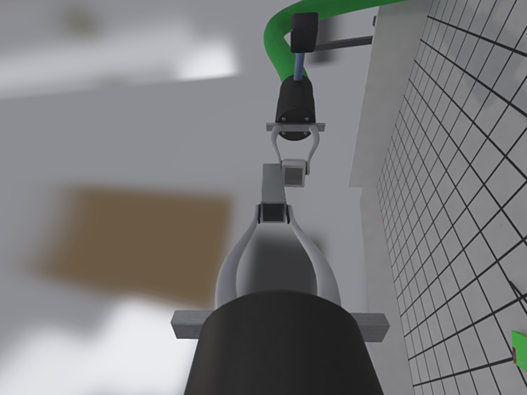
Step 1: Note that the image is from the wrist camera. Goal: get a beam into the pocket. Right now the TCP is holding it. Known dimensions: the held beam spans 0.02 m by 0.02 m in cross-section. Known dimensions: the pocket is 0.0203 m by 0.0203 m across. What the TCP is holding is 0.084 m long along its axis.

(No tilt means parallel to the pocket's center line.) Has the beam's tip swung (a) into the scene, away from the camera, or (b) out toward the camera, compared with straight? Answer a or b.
b

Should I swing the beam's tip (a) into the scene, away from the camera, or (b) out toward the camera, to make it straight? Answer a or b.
a

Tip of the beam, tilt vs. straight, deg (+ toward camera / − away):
5°

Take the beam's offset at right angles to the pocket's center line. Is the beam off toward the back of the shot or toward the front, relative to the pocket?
Toward the front

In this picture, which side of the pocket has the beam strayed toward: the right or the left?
It has strayed toward the left.

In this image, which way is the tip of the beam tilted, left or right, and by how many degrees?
Left, 7 degrees

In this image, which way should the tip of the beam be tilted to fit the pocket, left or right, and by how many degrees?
Right, 7 degrees
